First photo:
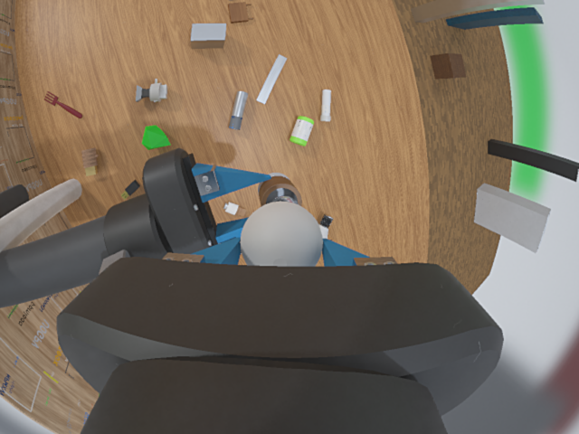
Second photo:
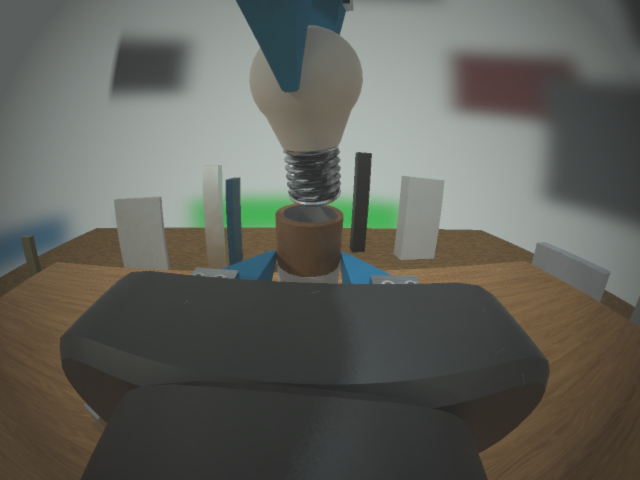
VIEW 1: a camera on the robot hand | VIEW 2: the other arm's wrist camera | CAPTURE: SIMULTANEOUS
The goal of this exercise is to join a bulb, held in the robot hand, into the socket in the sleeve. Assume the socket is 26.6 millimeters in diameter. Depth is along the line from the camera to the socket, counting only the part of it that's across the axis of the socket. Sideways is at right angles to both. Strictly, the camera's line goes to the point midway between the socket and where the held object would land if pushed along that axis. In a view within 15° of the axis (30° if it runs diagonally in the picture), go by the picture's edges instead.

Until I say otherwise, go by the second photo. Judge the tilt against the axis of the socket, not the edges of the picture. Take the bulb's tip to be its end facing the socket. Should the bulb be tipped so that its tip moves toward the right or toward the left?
Its tip should move toward the left.
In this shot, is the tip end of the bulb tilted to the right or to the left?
It's tilted to the right.
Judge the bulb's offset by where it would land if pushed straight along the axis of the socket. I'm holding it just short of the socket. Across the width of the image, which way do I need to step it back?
To the left.
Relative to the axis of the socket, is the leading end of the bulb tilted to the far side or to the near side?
far side
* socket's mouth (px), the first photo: (281, 203)
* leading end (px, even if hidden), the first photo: (284, 210)
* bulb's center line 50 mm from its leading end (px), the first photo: (281, 238)
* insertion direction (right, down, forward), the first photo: [-0.20, -0.38, 0.90]
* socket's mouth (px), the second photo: (309, 212)
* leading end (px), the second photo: (315, 195)
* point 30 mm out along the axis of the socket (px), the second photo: (311, 152)
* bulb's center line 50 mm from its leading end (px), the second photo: (306, 89)
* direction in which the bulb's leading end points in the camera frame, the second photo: [0.06, 0.82, 0.58]
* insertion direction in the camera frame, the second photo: [-0.04, 0.91, 0.42]
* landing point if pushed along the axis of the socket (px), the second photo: (314, 213)
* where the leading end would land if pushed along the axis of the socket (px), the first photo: (282, 206)
